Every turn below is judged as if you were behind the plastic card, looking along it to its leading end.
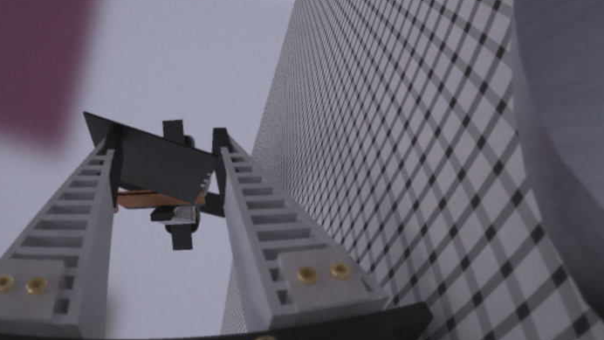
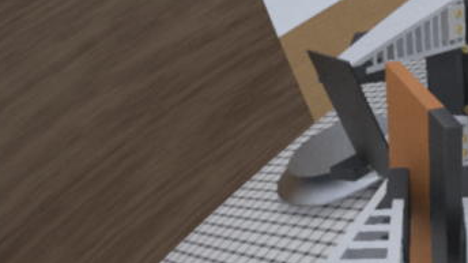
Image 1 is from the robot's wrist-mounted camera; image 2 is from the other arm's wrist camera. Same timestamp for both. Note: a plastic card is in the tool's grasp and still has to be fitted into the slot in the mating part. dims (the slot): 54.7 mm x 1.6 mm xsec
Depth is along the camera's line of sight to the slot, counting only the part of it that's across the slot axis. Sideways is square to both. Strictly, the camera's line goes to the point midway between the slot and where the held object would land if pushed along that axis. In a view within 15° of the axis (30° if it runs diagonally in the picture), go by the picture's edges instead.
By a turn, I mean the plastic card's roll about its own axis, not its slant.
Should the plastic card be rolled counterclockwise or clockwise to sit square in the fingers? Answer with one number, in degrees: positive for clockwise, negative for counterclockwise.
-19
